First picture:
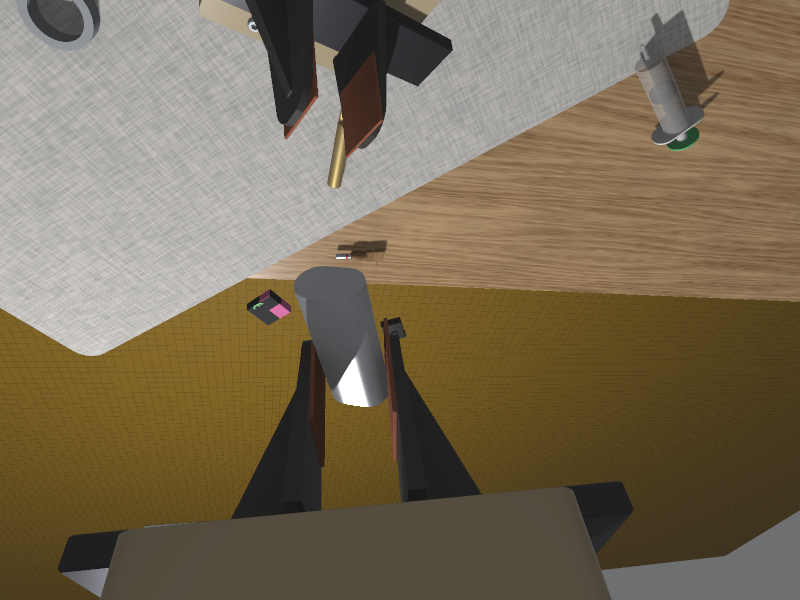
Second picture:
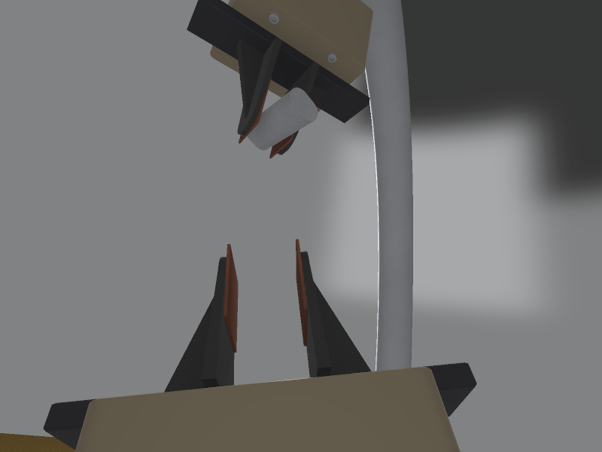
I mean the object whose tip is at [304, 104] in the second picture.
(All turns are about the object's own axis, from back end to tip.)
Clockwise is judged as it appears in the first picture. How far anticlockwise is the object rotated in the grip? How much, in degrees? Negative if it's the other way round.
-20.2

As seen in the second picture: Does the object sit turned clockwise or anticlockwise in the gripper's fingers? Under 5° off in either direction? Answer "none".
clockwise

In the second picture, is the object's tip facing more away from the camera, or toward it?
toward
